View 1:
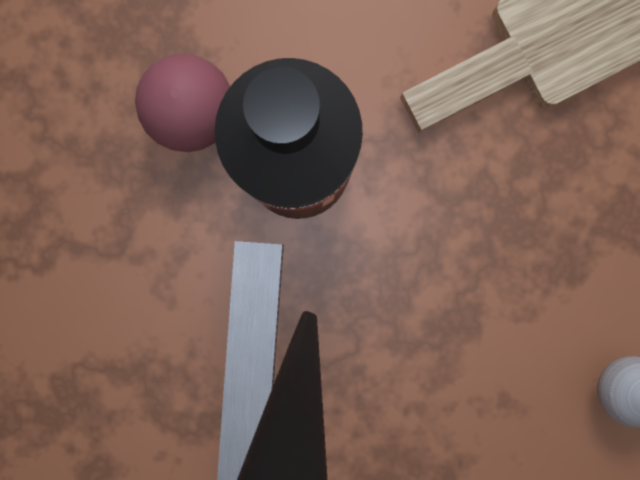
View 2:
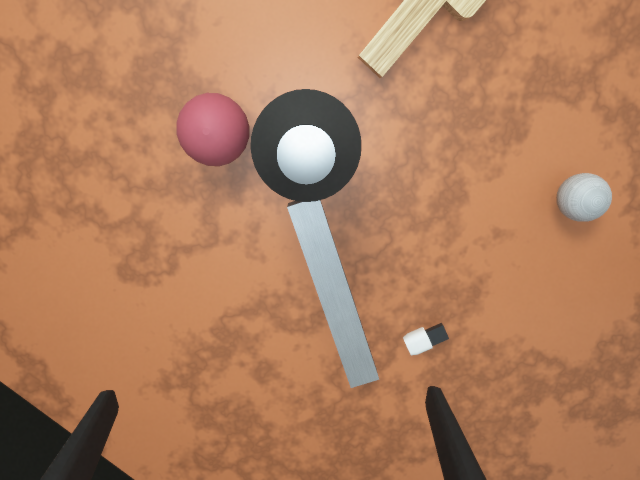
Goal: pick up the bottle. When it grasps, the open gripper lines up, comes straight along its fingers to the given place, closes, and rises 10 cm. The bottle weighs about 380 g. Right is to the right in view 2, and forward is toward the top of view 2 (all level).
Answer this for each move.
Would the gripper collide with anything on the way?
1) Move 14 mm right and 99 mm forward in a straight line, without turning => No
